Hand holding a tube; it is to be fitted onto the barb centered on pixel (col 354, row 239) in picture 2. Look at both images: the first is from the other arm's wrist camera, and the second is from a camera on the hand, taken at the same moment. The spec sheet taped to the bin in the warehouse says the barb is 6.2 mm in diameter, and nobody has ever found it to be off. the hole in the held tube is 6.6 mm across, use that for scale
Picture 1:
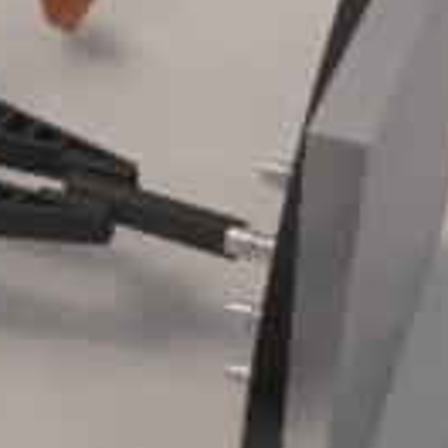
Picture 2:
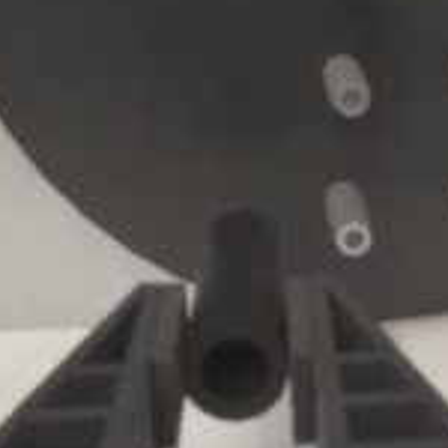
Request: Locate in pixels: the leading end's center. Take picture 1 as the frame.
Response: [242, 241]
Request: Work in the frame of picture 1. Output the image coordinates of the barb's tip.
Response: [260, 305]
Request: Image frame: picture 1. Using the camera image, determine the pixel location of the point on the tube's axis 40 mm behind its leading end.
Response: [94, 196]
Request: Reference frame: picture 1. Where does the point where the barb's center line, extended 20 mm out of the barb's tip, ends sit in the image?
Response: [182, 284]
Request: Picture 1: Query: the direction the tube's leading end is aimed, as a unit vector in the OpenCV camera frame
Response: [0.94, 0.31, -0.12]
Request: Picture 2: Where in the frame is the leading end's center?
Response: [242, 246]
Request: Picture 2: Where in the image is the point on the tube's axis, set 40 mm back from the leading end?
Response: [236, 347]
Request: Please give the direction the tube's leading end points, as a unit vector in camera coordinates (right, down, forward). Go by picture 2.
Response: [-0.09, -0.18, 0.98]
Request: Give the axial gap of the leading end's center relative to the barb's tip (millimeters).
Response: 10.3 mm
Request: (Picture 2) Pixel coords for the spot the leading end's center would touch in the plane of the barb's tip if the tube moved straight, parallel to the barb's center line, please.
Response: [244, 224]
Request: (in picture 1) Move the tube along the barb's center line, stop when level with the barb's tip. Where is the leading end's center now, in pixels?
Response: [281, 252]
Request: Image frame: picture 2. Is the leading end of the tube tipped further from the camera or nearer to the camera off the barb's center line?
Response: further
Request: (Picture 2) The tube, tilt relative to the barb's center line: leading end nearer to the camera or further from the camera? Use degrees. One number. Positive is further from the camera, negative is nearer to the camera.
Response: 3
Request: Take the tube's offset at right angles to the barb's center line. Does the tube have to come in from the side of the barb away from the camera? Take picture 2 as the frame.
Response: No
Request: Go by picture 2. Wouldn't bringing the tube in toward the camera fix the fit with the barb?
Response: No
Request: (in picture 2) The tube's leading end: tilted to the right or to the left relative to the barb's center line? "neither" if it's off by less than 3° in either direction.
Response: neither
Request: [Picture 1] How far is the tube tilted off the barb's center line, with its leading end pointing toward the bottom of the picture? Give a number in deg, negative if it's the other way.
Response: 2
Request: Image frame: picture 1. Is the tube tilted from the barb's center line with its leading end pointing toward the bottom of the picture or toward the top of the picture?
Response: down
